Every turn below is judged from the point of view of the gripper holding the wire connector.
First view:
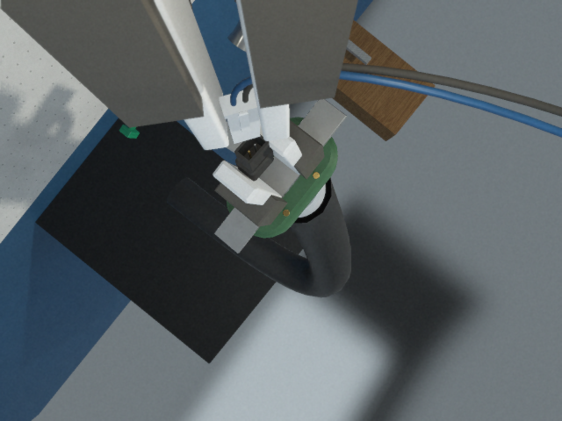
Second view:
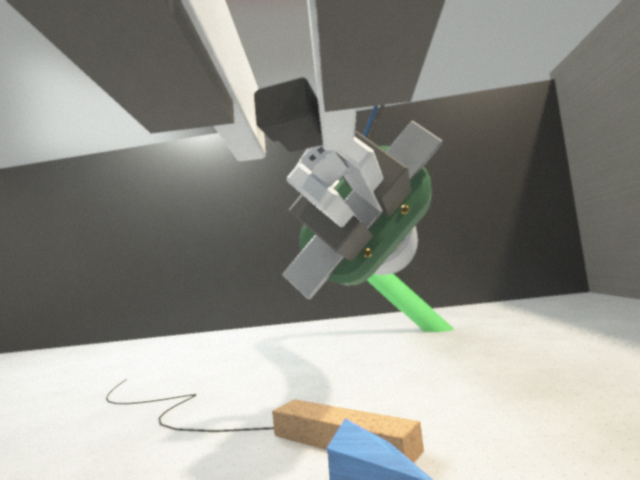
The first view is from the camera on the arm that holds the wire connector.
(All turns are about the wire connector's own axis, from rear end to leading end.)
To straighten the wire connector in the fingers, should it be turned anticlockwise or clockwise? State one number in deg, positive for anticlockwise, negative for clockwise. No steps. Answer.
-10
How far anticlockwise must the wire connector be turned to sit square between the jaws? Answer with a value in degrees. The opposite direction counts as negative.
-10
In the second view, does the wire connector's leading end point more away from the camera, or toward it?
Toward
